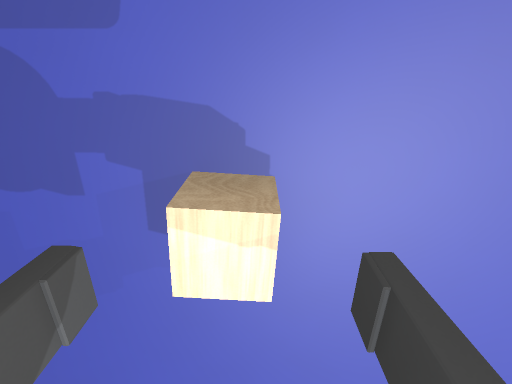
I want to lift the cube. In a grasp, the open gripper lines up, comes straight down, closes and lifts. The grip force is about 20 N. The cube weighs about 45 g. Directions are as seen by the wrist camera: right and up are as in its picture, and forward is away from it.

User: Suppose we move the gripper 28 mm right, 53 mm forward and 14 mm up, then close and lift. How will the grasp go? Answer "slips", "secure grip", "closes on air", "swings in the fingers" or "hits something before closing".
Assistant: hits something before closing

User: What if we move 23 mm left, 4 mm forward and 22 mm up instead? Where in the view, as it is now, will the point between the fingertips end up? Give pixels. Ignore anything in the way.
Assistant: (153, 208)

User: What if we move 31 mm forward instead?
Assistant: (232, 256)

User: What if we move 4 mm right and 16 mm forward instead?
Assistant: (239, 265)

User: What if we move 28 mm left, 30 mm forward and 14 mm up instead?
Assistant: (166, 224)

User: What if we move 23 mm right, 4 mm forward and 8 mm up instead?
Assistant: (295, 251)

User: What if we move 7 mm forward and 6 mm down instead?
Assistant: (226, 289)

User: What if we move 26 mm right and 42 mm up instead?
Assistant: (306, 145)

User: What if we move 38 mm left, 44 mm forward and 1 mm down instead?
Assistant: (156, 251)
